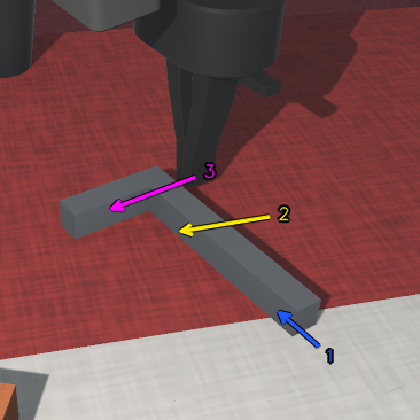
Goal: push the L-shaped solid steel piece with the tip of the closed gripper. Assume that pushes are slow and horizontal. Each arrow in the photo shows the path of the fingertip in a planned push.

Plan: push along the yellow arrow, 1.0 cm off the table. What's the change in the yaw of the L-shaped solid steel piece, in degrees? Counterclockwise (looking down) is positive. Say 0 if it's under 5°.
0
